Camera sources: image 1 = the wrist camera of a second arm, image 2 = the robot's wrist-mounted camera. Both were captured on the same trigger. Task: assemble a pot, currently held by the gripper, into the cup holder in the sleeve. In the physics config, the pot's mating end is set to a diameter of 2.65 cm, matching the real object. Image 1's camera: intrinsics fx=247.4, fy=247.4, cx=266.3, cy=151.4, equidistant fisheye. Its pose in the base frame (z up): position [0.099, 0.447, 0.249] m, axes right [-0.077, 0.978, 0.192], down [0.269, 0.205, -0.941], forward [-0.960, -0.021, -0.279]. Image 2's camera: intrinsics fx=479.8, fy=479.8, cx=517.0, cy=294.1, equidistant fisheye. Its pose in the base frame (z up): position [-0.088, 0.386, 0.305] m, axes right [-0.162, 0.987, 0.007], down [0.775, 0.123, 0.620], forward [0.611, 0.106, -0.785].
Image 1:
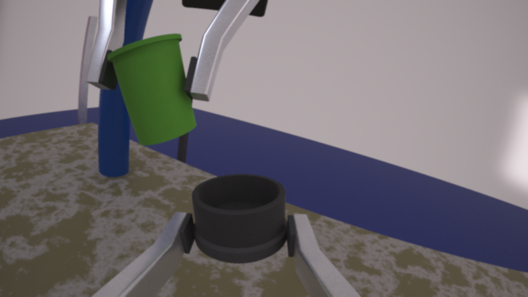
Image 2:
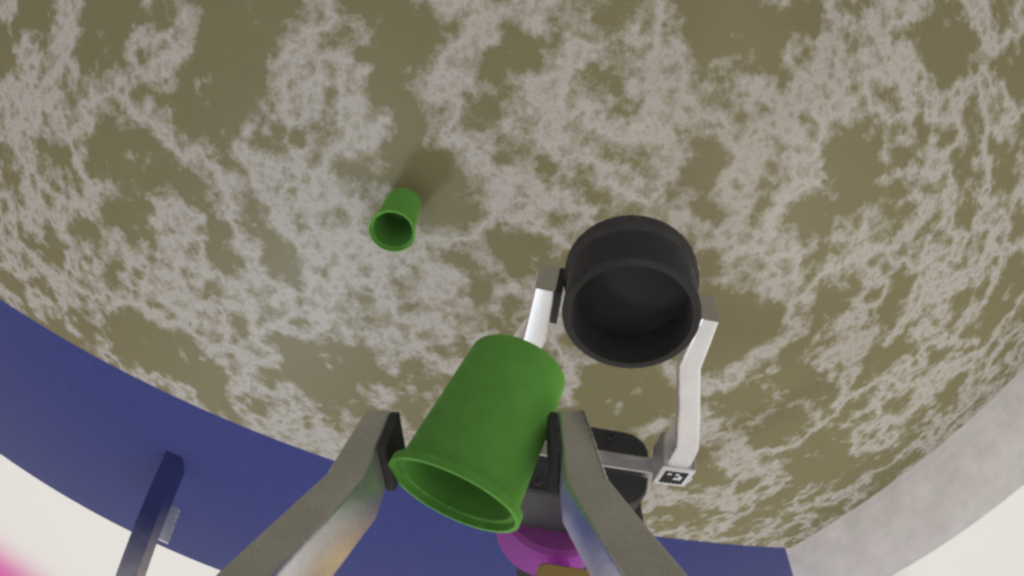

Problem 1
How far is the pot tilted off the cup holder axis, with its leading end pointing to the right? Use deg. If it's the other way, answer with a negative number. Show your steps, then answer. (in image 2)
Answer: Leading end at (516, 370)
30 mm back along its center line: (468, 466)
If it were straight, that would be at (491, 465)
The difference has a component of 24.7 px to the left
At about 4.42 px/mm, that's 24.7 / 4.42 = 5.6 mm
Its back end leans asin(5.6 / 30) = 11° that way, so its leading end points to the right
Answer: 11
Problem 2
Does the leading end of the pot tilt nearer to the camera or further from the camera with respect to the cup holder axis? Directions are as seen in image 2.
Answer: Nearer
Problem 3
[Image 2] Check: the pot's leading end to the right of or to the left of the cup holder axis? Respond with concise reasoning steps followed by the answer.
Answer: Leading end at (516, 370), cup holder at (631, 318)
Gap along the axis ≈ 27.3 mm
Pushed straight in, it lands at (533, 307)
Its miss has a component of 99.2 px to the left
Scale that way ≈ 3.3 px/mm
Offset = 99.2 / 3.3 = 30.1 mm
Answer: Left
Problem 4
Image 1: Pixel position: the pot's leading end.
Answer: (167, 133)
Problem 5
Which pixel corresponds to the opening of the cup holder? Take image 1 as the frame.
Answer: (238, 190)
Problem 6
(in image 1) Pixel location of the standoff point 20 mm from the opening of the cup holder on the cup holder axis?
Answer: (236, 147)
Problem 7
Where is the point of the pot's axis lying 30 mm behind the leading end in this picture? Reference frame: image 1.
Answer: (149, 65)
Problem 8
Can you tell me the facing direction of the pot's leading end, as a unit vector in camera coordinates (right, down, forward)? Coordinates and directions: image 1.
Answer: [0.18, 0.91, 0.38]
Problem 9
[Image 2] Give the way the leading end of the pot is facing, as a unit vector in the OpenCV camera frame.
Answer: [0.37, -0.64, 0.68]
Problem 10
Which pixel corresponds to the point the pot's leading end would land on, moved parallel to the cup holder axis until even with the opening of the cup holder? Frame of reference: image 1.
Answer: (174, 191)
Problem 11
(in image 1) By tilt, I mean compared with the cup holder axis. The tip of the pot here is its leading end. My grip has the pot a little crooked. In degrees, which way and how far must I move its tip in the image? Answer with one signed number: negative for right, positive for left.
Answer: 12°
